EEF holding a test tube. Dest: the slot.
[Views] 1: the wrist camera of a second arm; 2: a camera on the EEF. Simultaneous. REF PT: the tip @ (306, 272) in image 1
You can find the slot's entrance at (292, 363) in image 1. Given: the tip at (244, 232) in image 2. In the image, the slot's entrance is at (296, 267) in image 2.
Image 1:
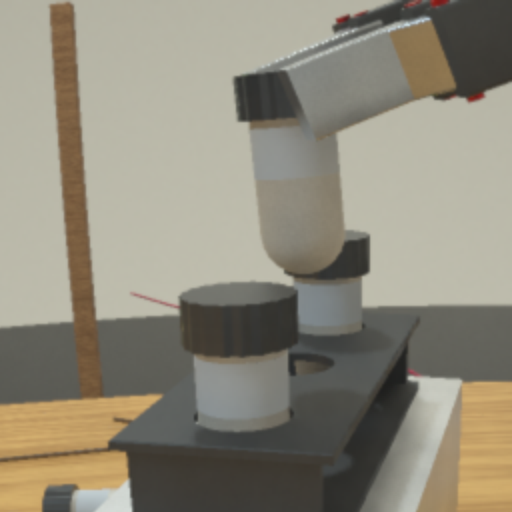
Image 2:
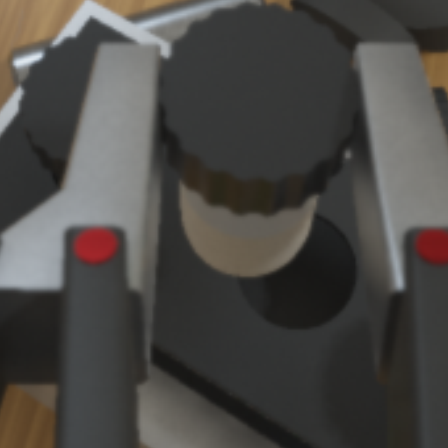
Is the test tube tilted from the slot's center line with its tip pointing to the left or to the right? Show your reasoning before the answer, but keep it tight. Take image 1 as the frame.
Tip at (306, 272)
30 mm back along its center line: (295, 159)
If it were straight, that would be at (303, 159)
The difference has a component of 7.9 px to the left
At about 3.93 px/mm, that's 7.9 / 3.93 = 2.0 mm
Its back end leans asin(2.0 / 30) = 4° that way, so its tip points to the right
Answer: right
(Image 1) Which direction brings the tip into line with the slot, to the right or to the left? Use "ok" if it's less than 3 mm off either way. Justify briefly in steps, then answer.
Tip at (306, 272), slot at (292, 363)
Gap along the axis ≈ 27.8 mm
Pushed straight in, it lands at (309, 373)
Its miss has a component of 16.5 px to the right
Scale that way ≈ 3.64 px/mm
Offset = 16.5 / 3.64 = 4.5 mm
Answer: left
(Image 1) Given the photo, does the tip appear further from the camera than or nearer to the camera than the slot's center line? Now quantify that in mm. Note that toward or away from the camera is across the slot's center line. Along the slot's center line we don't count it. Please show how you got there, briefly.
Image 1: tip at (306, 272), slot at (292, 363)
Image 2: tip at (244, 232), slot at (296, 267)
Let g be the gap along the axis, d the offset away from image 1's camera, and s the offset to the right in image 1
s ≈ 4.5 mm
In image 1 it looks 24.0 mm out along the axis: 0.96 g + 0.27 d = 24.0
In image 2 it looks -10.3 mm across the axis (right is positive): 1.0 d - 0.03 s = -10.3
Solving: g = 27.9 mm, d = -10.2 mm
Answer: 10.2 mm nearer
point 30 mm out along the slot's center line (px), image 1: (289, 258)
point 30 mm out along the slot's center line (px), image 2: (307, 220)
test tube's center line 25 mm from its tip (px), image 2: (250, 173)
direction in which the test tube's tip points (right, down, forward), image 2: [-0.03, 0.57, 0.82]
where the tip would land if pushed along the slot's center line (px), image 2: (241, 275)
